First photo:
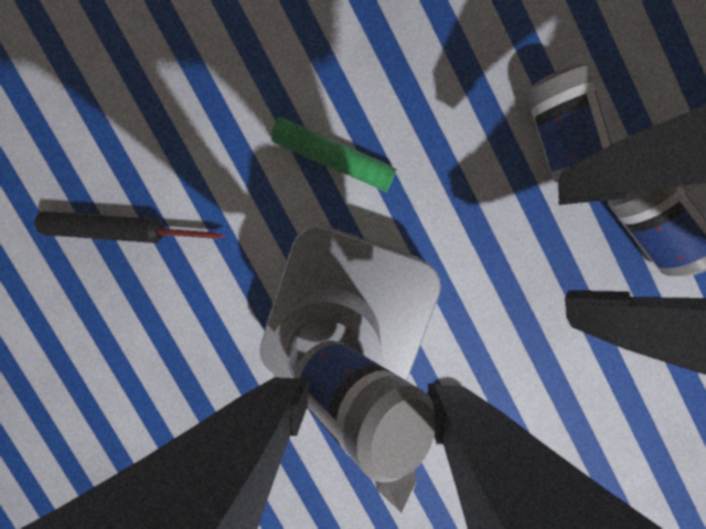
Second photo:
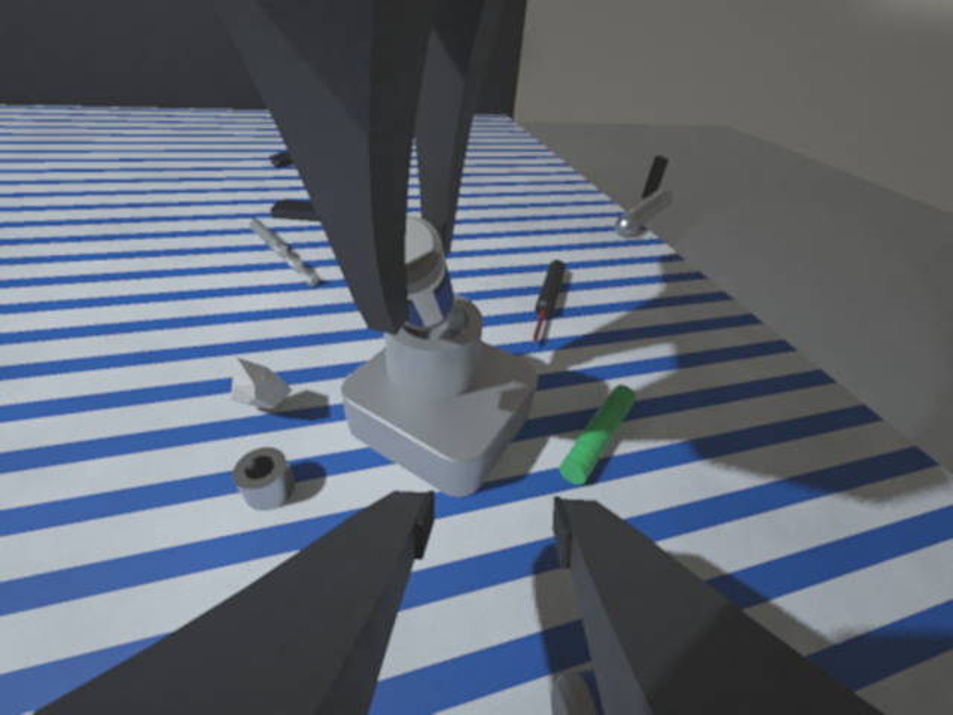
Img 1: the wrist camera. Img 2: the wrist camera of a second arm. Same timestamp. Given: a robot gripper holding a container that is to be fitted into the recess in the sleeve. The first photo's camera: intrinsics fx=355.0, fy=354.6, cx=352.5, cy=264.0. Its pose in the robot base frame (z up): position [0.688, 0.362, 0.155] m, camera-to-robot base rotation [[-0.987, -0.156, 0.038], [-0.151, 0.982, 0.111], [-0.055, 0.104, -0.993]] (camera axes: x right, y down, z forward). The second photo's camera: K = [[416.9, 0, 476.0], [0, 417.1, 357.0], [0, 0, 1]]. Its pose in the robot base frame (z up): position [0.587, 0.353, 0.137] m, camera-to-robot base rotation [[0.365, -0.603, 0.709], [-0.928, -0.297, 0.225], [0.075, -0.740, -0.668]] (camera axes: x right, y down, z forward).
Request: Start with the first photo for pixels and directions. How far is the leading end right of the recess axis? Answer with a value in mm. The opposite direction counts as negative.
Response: 1.2

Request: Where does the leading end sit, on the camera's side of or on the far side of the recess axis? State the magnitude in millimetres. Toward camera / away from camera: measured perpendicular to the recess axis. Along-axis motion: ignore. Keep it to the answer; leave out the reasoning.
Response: Far side, 2.3 mm

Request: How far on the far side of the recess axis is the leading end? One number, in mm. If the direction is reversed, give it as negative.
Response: 2.3

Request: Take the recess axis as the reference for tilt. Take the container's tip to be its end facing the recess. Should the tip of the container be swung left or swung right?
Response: It should be swung right.

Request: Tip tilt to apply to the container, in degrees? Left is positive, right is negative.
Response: -31°

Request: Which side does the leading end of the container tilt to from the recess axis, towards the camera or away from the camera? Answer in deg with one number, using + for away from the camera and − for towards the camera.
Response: 12

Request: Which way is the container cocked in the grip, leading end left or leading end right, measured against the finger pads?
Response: Left
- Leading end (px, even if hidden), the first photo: (324, 372)
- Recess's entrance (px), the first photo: (325, 357)
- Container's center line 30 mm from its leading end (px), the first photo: (380, 418)
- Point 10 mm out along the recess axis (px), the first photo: (320, 370)
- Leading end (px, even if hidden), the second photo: (426, 304)
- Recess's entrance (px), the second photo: (433, 318)
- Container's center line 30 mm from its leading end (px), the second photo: (408, 262)
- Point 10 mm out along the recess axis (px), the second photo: (433, 294)
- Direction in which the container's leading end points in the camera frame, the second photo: [0.06, 0.27, 0.96]
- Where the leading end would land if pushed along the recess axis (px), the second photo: (426, 317)
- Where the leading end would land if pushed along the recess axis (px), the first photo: (326, 365)
